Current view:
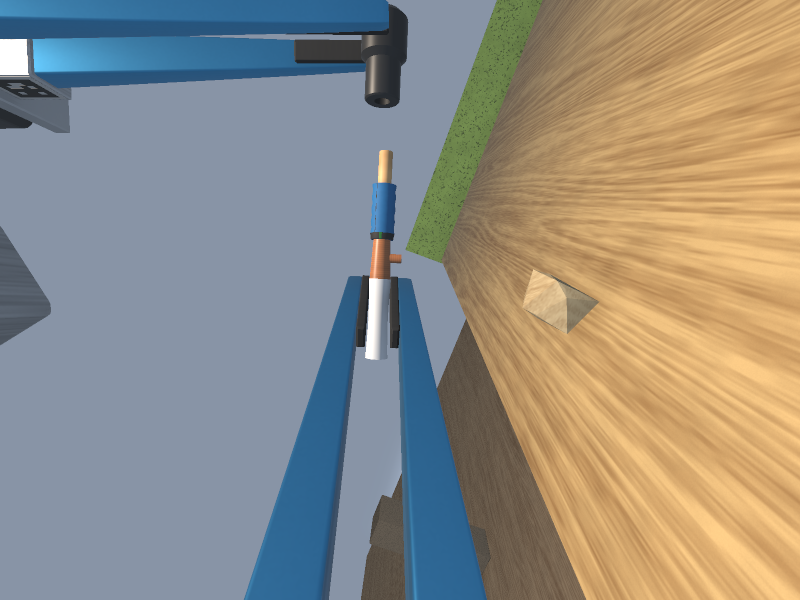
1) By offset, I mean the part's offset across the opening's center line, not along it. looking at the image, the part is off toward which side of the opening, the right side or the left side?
the right side
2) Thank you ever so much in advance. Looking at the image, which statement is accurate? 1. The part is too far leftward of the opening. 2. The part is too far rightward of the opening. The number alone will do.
2
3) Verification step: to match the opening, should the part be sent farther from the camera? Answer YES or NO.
YES
